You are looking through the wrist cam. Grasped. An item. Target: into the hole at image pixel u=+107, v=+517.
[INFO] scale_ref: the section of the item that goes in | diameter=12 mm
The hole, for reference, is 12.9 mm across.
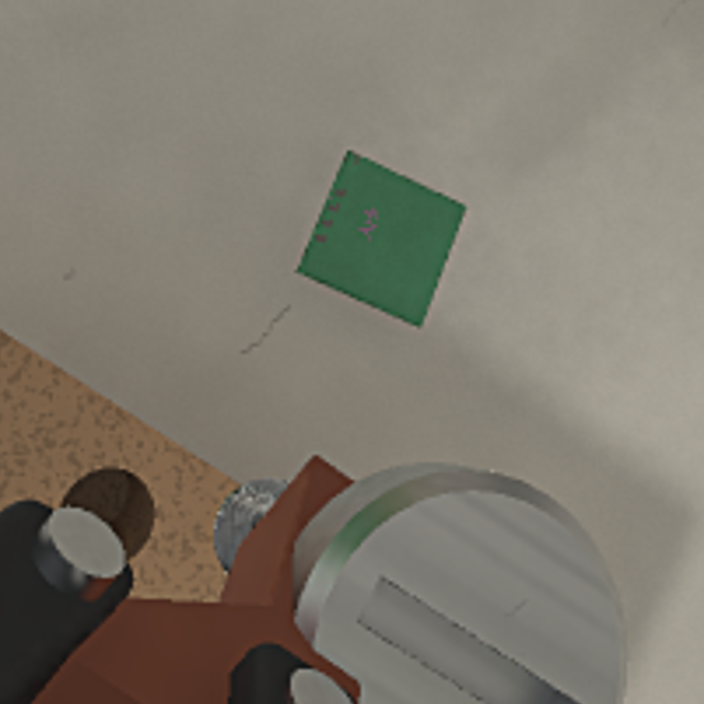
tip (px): (263, 531)
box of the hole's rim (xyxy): [58, 468, 155, 567]
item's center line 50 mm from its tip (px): (397, 617)
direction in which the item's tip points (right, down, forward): [-0.29, 0.22, 0.93]
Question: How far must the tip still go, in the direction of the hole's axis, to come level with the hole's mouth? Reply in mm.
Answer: Can't tell exactly from nearly end-on: probably 23 to 42 mm. A look from the side would settle it.
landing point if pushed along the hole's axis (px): (213, 500)
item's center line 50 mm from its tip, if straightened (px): (398, 617)
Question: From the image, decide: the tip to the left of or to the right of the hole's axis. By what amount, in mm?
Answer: right, 14.4 mm
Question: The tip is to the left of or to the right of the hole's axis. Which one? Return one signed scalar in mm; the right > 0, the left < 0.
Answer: 14.4
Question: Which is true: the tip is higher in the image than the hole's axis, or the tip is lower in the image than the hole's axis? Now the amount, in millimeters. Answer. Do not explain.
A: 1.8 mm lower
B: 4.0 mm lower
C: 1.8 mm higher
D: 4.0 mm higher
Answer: C
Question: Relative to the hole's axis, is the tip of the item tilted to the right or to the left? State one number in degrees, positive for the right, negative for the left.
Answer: 0
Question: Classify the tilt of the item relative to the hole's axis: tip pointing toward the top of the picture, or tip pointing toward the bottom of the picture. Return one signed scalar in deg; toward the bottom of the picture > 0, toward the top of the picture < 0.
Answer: 0
